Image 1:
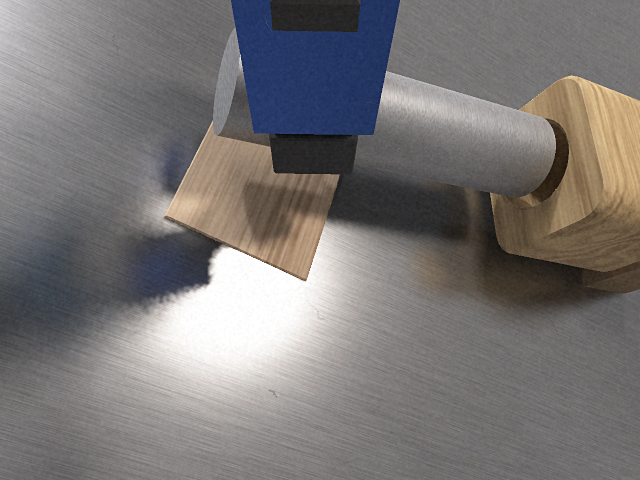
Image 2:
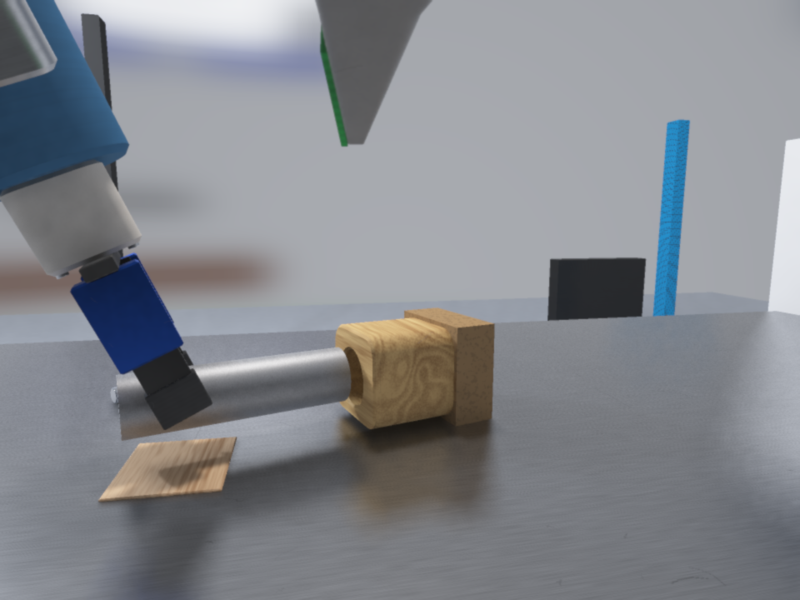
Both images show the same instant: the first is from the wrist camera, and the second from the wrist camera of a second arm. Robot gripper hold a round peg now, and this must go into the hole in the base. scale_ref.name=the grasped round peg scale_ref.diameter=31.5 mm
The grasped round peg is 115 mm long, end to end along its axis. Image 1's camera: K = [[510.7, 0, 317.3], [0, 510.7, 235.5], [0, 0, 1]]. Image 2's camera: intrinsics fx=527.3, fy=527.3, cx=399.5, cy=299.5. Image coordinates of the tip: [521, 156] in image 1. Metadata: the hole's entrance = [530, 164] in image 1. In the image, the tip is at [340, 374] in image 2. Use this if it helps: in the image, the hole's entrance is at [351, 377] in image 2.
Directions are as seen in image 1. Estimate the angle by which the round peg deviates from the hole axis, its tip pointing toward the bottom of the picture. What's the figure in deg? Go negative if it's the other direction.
-2
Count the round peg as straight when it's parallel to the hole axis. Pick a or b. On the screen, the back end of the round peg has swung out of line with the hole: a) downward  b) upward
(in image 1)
a
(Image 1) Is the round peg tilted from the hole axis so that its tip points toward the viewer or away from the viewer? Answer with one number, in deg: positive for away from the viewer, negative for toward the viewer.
+1
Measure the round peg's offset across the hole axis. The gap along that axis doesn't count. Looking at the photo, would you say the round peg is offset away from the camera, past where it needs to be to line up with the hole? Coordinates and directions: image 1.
No
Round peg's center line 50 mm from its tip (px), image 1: [411, 128]
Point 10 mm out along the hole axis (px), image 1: [510, 158]
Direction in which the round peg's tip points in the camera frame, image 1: [0.91, 0.13, 0.38]
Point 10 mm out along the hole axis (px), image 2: [335, 379]
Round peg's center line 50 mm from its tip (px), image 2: [254, 387]
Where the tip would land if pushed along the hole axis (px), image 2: [351, 372]
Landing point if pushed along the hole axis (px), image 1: [535, 160]
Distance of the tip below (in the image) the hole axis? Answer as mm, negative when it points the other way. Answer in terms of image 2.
-2.8
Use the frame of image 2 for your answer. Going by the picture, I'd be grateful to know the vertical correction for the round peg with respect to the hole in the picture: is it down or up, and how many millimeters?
Down, 2.8 mm
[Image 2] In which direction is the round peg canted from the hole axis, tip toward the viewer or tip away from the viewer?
Away
